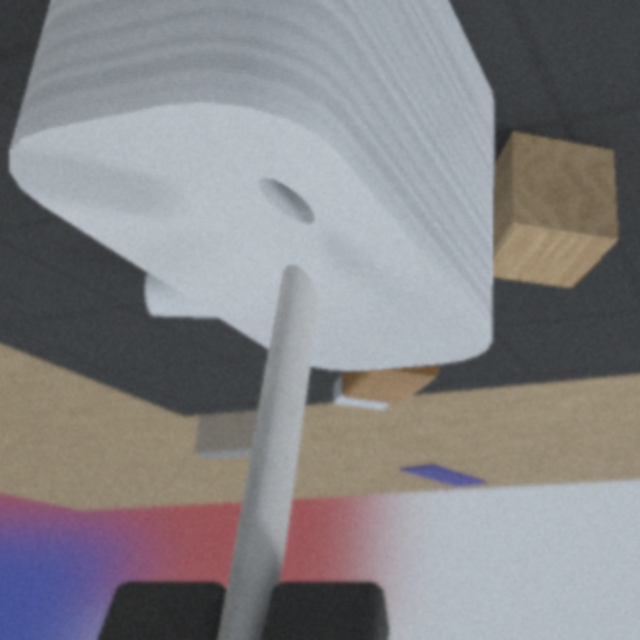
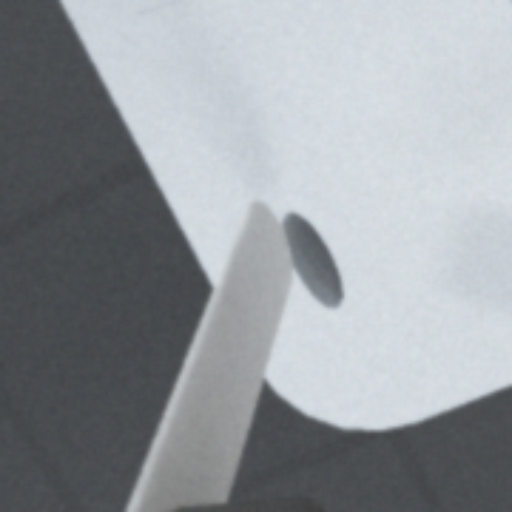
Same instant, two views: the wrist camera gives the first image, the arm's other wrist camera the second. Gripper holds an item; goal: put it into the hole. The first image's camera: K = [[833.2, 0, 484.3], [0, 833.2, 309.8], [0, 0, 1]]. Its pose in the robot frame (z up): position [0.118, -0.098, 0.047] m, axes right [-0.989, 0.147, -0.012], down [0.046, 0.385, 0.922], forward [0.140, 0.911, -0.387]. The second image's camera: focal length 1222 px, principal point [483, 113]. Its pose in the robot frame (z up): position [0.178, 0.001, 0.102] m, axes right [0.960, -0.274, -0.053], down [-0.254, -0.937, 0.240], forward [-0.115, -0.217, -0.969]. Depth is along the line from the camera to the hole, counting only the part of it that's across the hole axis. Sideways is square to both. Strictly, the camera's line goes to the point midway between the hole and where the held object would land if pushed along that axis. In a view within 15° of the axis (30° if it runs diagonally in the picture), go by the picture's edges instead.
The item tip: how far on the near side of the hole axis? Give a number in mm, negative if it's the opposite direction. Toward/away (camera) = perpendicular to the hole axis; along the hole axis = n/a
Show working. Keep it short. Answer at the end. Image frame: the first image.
The first image: tip at [300, 293], hole at [287, 201]
The second image: tip at [268, 250], hole at [312, 261]
Let g be the gap along the axis, d the offset away from the first image's camera, and s the offset to the right in the first image
s ≈ 2.2 mm
In the first image it looks 8.9 mm out along the axis: 0.87 g + 0.49 d - 0.01 s = 8.9
In the second image it looks 0.8 mm out along the axis: 0.4 g - 0.86 d + 0.32 s = 0.8
Solving: g = 8.2 mm, d = 3.7 mm
Final answer: -3.7
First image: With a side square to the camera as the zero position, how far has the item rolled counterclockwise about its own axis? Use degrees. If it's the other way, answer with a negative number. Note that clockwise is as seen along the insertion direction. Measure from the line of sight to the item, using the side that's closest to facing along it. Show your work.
Across its tip, its midline runs from [284, 293] to [316, 293]
Square to the camera, that would run from [283, 291] to [316, 296]
So it's rolled about 15° counterclockwise
Final answer: 15
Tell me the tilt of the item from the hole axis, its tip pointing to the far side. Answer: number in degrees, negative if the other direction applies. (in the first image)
14
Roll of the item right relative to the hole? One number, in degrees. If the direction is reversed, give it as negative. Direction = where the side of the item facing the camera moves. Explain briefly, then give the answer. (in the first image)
Across its tip, its midline runs from [284, 293] to [316, 293]
Matched to the hole, that would run from [285, 296] to [315, 290]
So it's rolled about 17° right
Final answer: 17
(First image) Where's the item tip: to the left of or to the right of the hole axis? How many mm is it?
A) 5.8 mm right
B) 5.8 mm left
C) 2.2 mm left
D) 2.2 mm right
D
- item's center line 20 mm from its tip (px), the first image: [271, 475]
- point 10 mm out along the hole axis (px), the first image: [276, 293]
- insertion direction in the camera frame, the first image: [0.01, -0.92, 0.39]
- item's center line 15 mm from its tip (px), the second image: [224, 378]
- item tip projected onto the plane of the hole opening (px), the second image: [290, 216]
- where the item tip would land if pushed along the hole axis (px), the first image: [307, 222]
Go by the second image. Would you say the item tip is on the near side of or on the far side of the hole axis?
near side
